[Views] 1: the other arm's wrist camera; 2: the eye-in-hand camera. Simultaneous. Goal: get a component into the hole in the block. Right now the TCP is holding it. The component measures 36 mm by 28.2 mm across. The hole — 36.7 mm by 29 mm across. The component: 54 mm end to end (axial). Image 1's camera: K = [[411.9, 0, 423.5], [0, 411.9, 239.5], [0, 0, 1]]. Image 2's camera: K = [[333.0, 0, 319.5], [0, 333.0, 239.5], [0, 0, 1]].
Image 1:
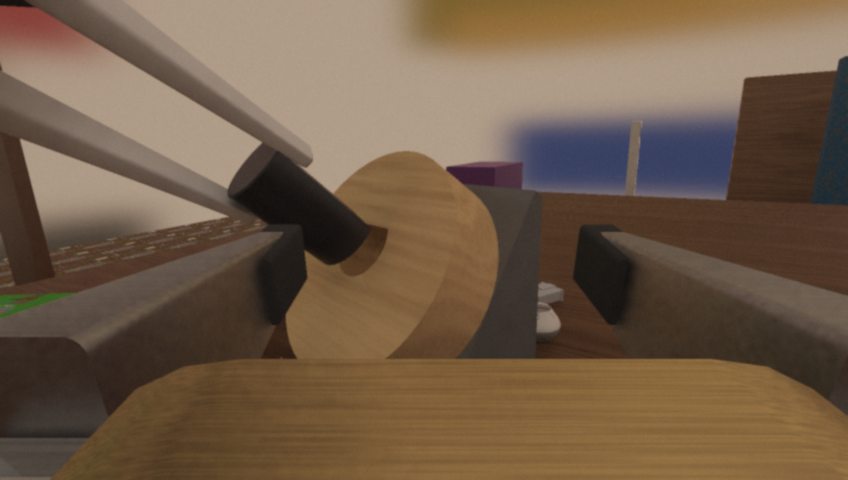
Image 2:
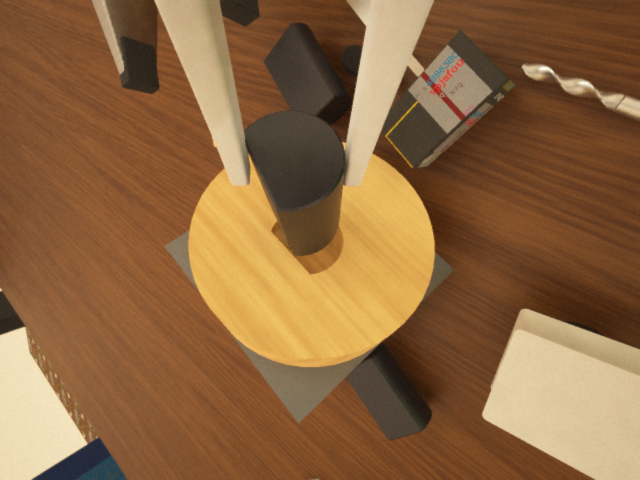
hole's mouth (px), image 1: [362, 243]
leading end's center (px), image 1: [347, 234]
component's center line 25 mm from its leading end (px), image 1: [308, 203]
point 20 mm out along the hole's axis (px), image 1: [332, 227]
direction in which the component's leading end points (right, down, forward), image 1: [0.60, 0.55, 0.58]
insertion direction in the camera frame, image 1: [0.64, 0.39, 0.66]
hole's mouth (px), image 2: [306, 239]
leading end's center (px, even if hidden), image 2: [300, 218]
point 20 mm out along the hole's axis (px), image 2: [308, 219]
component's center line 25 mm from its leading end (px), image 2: [296, 196]
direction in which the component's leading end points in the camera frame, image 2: [0.02, 0.30, 0.95]
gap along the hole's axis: 13.4 mm
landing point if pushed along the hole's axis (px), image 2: [300, 232]
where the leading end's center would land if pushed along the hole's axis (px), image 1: [367, 245]

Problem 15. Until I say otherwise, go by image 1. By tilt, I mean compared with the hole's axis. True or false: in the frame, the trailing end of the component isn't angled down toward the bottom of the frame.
True

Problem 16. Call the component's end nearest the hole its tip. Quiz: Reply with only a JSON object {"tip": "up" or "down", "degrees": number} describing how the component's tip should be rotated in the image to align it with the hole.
{"tip": "up", "degrees": 9}

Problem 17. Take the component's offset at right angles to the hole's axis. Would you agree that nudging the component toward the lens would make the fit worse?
Yes

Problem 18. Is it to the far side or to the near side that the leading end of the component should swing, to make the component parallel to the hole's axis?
far side

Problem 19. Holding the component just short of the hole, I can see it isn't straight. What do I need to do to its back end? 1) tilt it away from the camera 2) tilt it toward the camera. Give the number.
2

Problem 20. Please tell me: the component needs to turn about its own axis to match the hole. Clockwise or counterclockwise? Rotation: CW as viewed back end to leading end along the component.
counterclockwise

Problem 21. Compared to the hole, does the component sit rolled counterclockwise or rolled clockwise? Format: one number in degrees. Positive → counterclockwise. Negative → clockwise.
-16

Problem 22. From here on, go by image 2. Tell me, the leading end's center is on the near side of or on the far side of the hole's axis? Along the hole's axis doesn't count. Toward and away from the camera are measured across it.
far side
